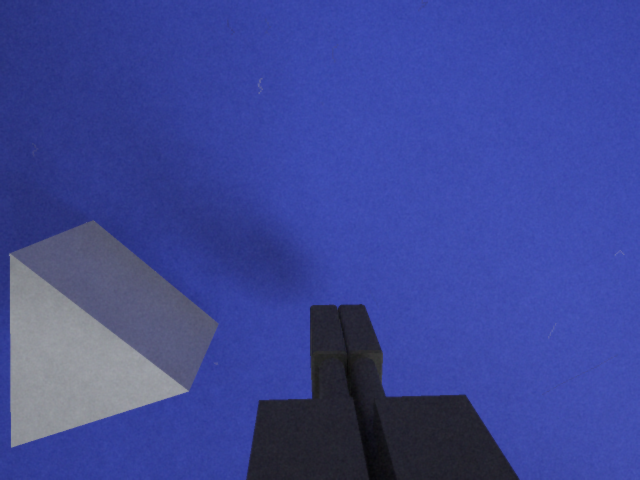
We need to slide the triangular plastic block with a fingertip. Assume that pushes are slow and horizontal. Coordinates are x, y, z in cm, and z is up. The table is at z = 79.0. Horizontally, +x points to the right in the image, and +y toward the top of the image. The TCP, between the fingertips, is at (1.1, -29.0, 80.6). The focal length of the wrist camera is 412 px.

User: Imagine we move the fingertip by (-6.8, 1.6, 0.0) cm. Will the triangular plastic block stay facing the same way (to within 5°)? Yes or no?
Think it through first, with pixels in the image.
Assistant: The push goes from (337, 328) to (91, 280).
In the image, it goes mostly left.
The center of mass is at (107, 332). Projected to the push's height, it's at (112, 327).
The push's line passes above the center of mass.
Pushing left, above the center of mass, turns it counterclockwise.
Answer: No

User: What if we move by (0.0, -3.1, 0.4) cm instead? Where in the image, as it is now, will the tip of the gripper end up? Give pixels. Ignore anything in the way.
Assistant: (337, 427)

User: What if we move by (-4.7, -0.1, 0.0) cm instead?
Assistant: (174, 336)
